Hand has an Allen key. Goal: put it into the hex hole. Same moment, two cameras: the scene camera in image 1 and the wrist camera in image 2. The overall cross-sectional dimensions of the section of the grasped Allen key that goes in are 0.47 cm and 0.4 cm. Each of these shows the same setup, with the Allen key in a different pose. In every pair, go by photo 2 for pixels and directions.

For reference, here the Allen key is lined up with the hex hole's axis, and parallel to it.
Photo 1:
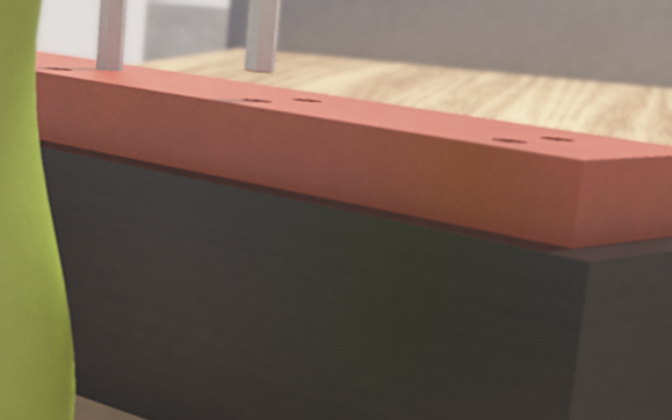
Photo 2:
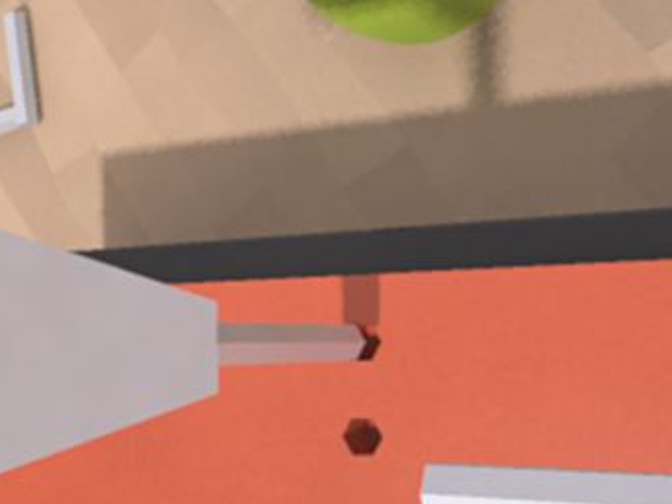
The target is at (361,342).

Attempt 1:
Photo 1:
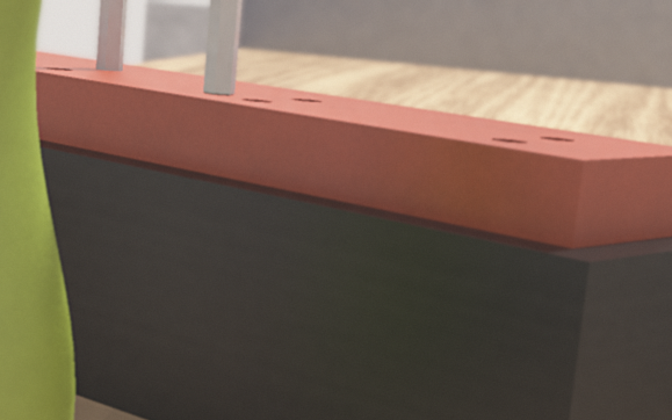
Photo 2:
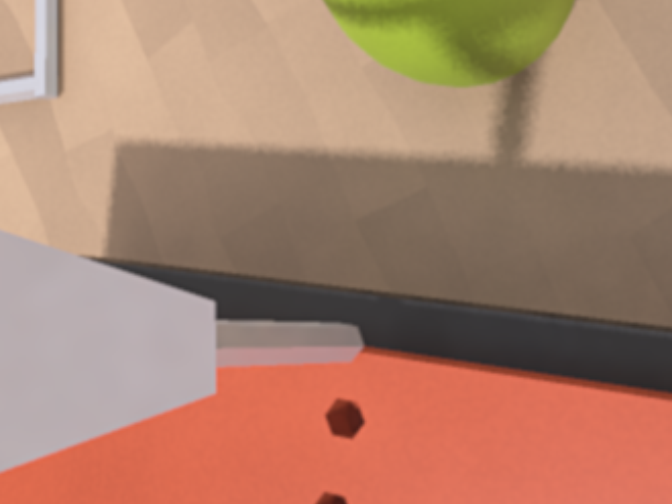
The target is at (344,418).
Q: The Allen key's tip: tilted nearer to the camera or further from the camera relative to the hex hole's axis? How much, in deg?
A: 0°
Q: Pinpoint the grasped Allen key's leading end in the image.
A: (345,342)
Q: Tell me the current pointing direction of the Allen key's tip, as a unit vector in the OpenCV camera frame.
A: [0.61, 0.00, 0.79]
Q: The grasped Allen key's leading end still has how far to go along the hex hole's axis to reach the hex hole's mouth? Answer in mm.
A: 1 mm
